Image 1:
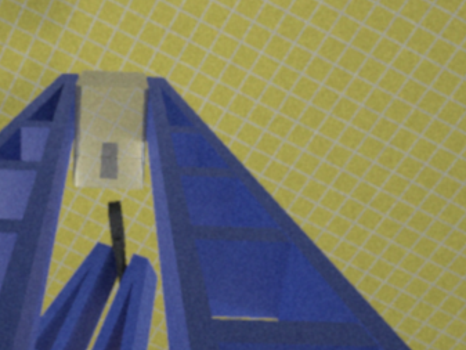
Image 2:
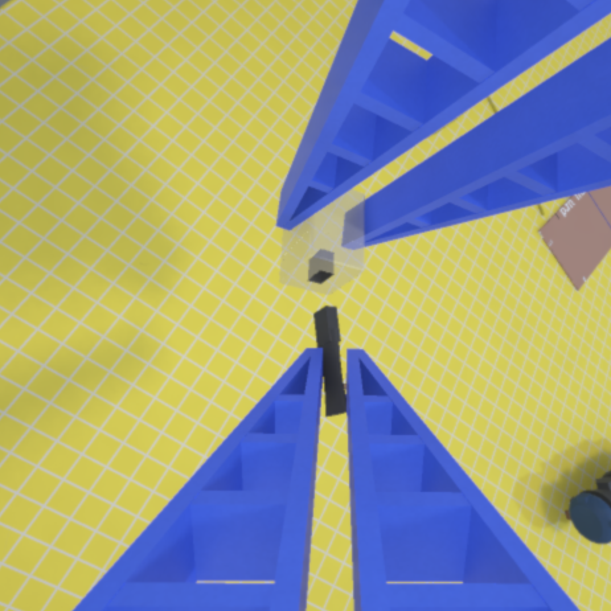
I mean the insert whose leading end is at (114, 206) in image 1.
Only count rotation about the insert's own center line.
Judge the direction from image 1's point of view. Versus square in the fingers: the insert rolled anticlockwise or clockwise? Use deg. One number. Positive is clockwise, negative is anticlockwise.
-30.7
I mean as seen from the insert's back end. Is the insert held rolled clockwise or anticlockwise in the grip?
Clockwise
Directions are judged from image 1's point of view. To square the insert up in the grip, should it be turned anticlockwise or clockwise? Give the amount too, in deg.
30.7 degrees clockwise
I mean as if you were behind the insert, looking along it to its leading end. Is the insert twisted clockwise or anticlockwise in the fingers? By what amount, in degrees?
30.7 degrees clockwise
